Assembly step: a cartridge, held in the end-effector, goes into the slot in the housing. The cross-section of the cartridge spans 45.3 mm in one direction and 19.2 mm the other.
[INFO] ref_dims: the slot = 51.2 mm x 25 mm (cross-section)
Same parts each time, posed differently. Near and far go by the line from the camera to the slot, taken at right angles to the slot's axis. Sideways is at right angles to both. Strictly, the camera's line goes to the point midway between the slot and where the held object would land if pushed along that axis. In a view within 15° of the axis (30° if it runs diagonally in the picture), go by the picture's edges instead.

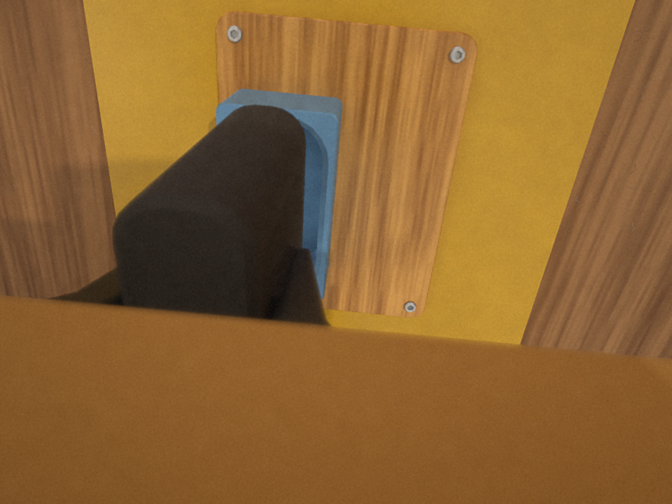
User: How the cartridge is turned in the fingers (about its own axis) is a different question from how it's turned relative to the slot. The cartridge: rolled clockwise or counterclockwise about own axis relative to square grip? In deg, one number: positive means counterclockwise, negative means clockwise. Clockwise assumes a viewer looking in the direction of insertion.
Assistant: 0
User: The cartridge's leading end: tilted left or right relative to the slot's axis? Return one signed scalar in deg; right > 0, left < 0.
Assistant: 0
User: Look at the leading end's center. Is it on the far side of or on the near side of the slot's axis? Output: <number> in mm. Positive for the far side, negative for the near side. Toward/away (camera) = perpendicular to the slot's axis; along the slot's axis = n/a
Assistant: -10.0
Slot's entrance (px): (274, 212)
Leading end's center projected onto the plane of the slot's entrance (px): (276, 176)

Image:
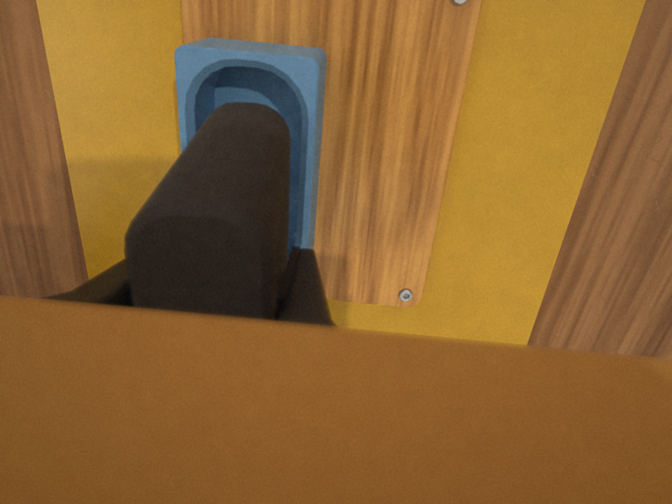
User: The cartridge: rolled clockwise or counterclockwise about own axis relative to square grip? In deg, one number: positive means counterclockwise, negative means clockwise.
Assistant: 0
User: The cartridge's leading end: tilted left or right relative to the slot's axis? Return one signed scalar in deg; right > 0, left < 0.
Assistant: -6
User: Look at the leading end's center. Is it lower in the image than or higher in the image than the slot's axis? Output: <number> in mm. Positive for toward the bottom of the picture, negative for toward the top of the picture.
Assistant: 3.6
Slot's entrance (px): (246, 180)
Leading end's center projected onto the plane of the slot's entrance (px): (251, 193)

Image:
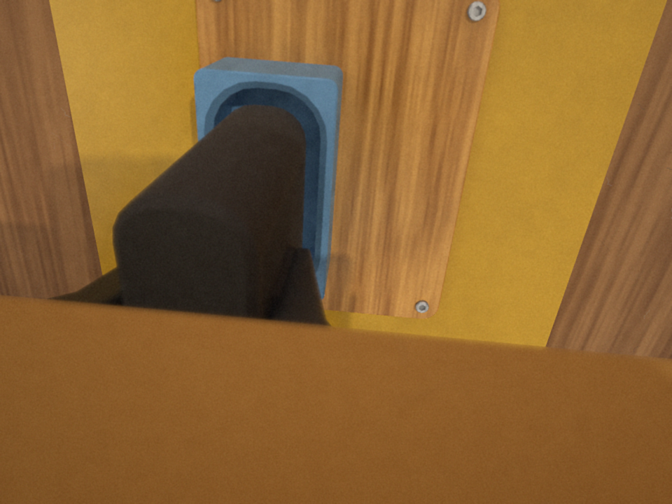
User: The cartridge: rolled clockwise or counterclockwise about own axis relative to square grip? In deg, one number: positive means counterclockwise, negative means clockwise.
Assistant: 0
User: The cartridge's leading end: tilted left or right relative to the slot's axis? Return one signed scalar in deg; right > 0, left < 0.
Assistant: 0
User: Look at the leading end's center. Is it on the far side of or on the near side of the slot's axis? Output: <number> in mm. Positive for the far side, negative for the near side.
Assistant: 0.0
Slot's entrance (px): (265, 199)
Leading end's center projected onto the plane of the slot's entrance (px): (265, 199)

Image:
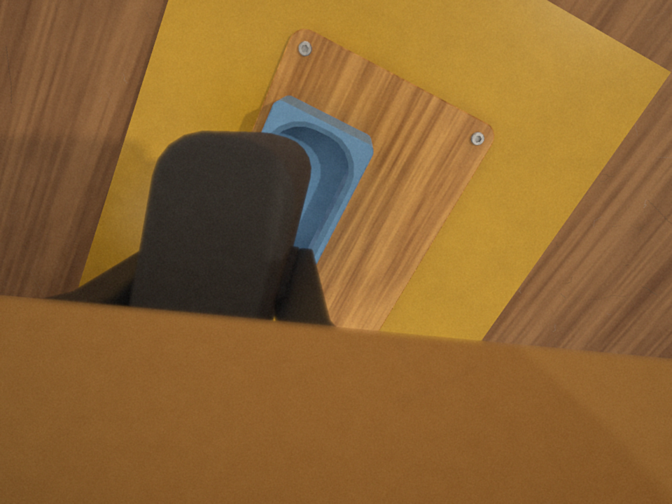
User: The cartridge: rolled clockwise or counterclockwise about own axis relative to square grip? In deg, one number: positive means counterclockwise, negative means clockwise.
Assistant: -10
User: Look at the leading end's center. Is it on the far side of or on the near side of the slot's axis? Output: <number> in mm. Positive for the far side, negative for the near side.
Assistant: -2.6
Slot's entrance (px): (285, 211)
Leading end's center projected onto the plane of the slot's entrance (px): (275, 196)
